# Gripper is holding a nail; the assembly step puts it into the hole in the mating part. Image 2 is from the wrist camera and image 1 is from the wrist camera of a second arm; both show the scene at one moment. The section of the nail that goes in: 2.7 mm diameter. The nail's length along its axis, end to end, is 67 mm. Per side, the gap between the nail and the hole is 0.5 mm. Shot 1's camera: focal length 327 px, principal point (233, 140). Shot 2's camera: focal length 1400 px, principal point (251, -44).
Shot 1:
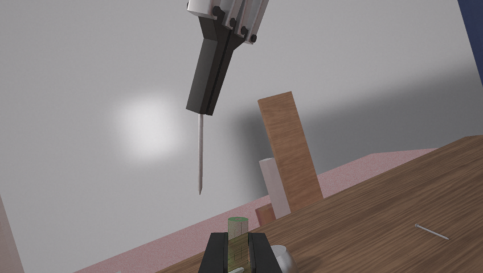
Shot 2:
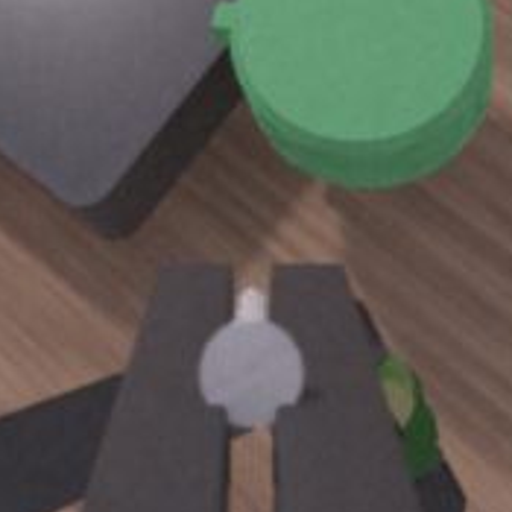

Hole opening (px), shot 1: (238, 219)
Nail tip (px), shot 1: (199, 194)
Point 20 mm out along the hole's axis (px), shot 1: (238, 183)
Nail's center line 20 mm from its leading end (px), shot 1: (200, 157)
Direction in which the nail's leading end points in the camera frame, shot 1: [-0.01, 1.00, -0.01]
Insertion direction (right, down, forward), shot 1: [-0.01, 1.00, -0.01]
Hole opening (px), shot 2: (387, 435)
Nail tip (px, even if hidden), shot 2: (252, 299)
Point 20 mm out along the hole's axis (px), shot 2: (406, 467)
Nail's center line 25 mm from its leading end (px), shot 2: (251, 317)
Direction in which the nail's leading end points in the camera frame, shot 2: [0.00, 0.18, 0.98]
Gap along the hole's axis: 14 mm
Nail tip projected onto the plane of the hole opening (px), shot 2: (252, 291)
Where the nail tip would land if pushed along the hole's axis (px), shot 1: (199, 221)
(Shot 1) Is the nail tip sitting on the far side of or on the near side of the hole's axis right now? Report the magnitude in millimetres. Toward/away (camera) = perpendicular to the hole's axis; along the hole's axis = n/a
6 mm to the near side
